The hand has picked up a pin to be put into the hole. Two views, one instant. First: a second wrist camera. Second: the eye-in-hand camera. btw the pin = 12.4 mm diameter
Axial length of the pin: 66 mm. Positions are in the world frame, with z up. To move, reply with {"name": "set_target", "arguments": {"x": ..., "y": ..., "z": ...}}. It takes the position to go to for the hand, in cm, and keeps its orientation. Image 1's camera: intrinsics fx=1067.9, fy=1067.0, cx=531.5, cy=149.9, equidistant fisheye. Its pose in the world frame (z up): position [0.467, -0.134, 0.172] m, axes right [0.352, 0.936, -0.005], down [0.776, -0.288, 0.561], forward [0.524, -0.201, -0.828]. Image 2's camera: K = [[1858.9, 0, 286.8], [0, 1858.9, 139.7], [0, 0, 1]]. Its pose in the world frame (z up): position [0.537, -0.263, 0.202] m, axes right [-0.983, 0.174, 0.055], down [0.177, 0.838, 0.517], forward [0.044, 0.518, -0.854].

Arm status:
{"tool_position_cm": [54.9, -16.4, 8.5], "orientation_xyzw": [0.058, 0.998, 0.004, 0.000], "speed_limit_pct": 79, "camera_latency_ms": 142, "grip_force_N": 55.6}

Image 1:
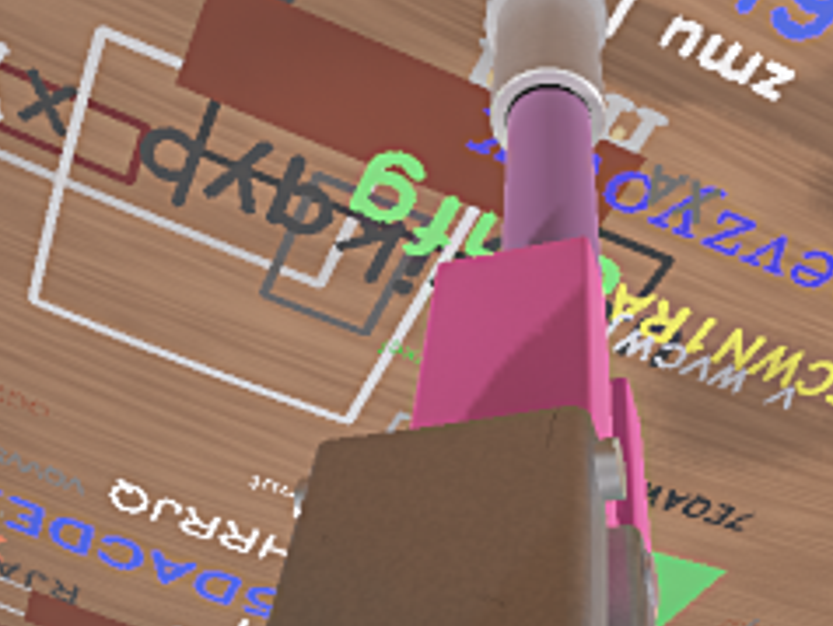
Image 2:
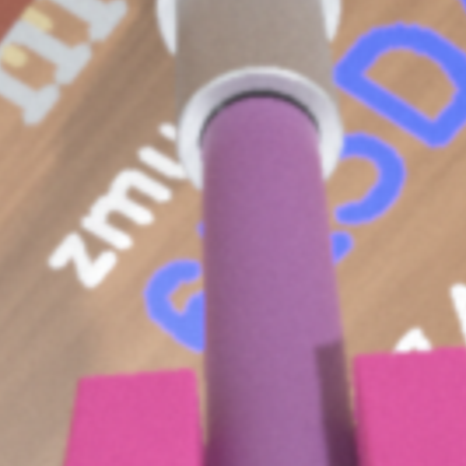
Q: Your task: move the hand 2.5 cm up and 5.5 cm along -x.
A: {"name": "set_target", "arguments": {"x": 49.4, "y": -16.4, "z": 11.0}}
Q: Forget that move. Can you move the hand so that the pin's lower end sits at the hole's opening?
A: {"name": "set_target", "arguments": {"x": 54.9, "y": -16.4, "z": 8.4}}
